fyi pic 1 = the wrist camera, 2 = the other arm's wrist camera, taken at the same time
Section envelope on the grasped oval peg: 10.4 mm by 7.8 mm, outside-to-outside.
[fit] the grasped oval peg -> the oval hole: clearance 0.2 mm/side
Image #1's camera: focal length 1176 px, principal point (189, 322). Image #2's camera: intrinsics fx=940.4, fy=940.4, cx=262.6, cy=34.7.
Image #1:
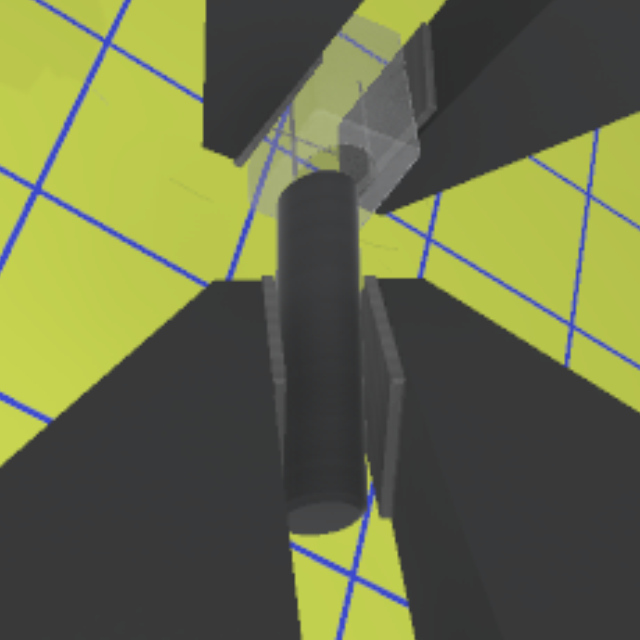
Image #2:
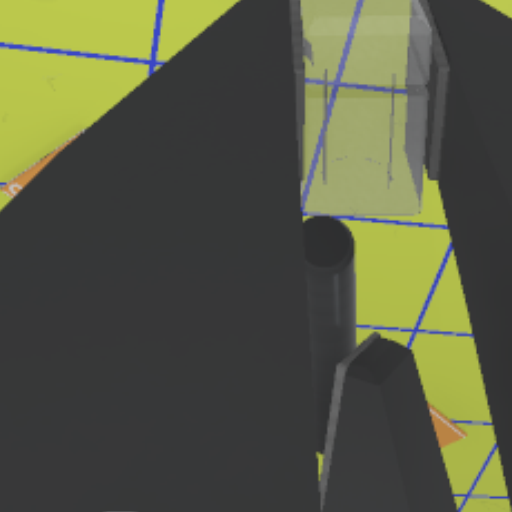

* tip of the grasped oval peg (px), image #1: (316, 193)
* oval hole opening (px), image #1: (333, 182)
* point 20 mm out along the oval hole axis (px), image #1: (346, 312)
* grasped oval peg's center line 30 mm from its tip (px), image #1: (319, 450)
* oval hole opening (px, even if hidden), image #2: (356, 181)
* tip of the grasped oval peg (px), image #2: (323, 240)
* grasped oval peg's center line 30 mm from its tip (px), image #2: (329, 396)
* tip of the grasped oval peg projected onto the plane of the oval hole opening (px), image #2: (323, 192)
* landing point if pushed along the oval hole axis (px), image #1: (313, 153)

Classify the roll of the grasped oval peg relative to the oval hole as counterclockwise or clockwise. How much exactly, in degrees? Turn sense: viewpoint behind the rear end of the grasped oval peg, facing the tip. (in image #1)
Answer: clockwise, 2°

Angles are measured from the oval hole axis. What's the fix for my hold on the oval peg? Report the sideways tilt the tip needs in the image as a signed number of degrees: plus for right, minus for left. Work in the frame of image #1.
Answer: -3°

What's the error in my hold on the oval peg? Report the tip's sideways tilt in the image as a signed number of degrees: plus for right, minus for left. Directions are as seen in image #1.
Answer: 3°

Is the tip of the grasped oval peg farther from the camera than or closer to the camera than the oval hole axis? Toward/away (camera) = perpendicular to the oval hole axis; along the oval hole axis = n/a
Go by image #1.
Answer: closer

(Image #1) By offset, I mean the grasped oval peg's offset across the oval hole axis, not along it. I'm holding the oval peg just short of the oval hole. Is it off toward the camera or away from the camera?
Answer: It's off toward the camera.

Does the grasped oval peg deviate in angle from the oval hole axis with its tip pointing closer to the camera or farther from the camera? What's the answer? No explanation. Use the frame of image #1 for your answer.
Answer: closer

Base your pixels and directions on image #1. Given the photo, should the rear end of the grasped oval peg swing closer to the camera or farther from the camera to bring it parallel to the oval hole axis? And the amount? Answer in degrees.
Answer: closer, 11°

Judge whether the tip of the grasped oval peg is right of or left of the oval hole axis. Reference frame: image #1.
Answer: left

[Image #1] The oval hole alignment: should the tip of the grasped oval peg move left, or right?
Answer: right

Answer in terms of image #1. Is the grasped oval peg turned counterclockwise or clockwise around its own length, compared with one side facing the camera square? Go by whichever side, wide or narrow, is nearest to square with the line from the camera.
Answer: clockwise

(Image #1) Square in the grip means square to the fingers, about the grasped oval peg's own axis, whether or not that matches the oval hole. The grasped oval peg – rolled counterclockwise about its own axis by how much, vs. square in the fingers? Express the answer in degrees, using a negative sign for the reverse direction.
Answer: -28
